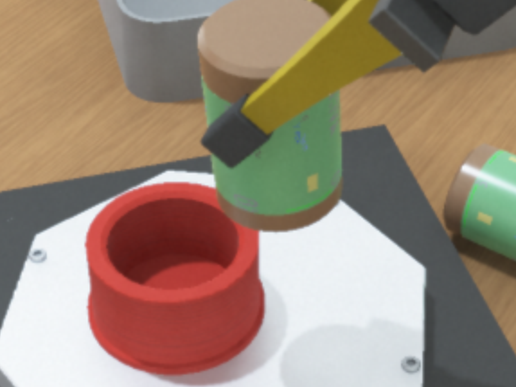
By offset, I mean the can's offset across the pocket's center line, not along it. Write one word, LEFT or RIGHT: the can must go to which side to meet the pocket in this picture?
LEFT
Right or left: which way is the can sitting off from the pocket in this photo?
right
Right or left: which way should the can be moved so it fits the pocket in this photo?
left
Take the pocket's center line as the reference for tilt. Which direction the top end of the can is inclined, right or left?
It is inclined to the left.
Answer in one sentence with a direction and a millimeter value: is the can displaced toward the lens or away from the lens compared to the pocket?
It is displaced 16.2 mm toward the lens.
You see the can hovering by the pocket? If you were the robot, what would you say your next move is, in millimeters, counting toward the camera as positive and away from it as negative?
-16.2 mm
